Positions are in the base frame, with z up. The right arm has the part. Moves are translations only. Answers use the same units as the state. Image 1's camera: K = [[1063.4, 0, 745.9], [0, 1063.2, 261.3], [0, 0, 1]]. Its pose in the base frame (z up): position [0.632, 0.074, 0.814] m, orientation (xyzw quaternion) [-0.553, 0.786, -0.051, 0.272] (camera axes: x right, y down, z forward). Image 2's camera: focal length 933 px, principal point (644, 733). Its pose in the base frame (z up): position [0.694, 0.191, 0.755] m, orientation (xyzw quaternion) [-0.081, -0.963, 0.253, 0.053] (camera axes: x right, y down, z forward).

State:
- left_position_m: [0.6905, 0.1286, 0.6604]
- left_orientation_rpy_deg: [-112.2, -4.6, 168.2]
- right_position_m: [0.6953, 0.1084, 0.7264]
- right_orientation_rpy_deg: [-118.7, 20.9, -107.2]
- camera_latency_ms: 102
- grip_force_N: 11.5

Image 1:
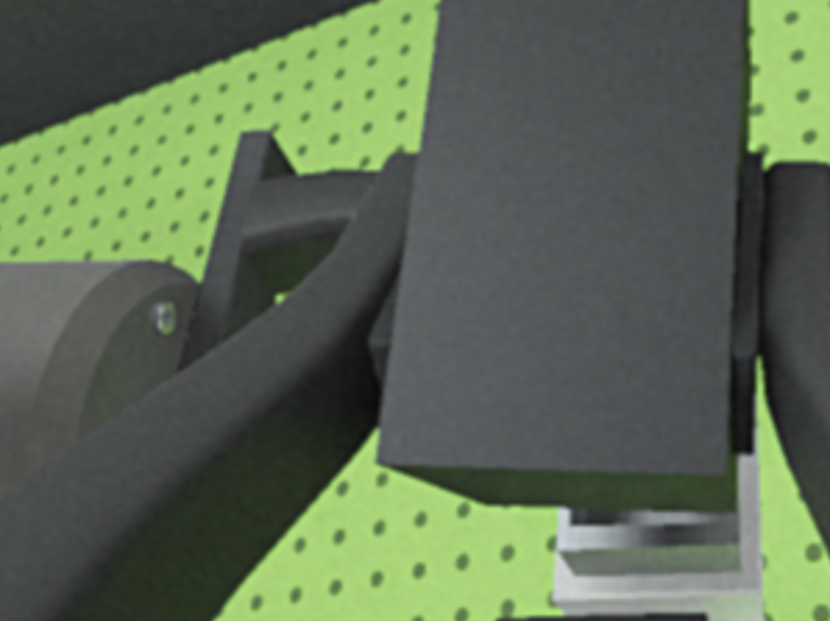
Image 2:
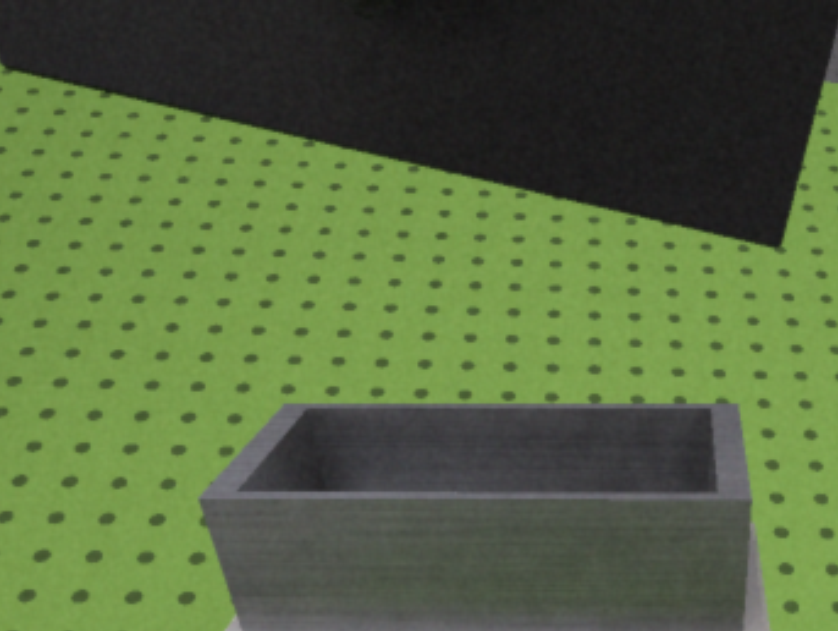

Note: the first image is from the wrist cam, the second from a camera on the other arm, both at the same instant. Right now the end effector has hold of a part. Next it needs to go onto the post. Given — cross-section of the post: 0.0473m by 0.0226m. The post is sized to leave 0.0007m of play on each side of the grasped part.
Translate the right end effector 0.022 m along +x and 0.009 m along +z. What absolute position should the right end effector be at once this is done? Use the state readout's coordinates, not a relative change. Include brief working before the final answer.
Now at [0.6953, 0.1084, 0.7264]
Move by [0.0220, 0.0000, 0.0090]
x: 0.6953 + 0.0220 = 0.7173
y: 0.1084 + 0.0000 = 0.1084
z: 0.7264 + 0.0090 = 0.7354
=> [0.7173, 0.1084, 0.7354]
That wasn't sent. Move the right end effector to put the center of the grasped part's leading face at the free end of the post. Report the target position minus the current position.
[-0.0006, 0.0088, -0.0233]
